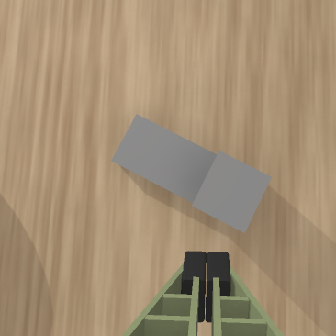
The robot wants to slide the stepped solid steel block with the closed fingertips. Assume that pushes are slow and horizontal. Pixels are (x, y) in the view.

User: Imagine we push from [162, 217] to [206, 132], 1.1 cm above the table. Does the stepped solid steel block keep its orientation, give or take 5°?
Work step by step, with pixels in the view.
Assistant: In the view, it goes mostly up.
The center of mass is at [206, 179].
The push's line passes left of the center of mass.
Pushing up, left of the center of mass, turns it clockwise.
Answer: No
